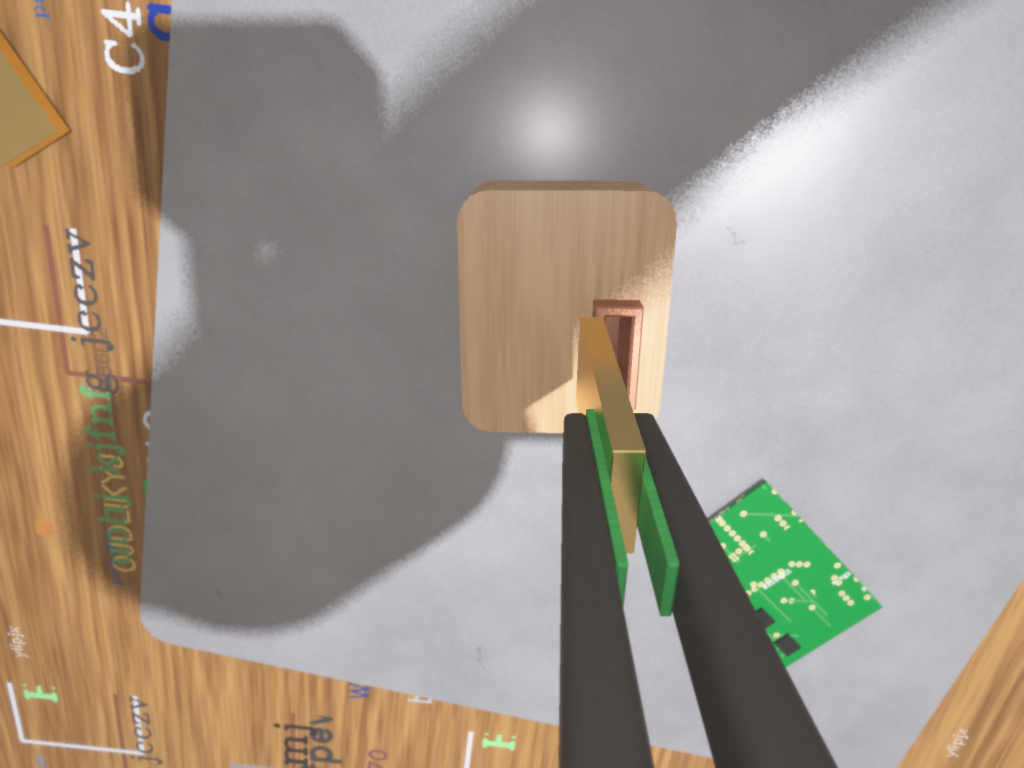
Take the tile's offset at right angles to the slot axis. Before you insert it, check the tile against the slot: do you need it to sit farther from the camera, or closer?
Farther

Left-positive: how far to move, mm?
-6 mm

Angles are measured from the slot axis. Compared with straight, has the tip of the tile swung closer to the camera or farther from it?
closer

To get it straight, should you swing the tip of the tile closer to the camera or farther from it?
farther
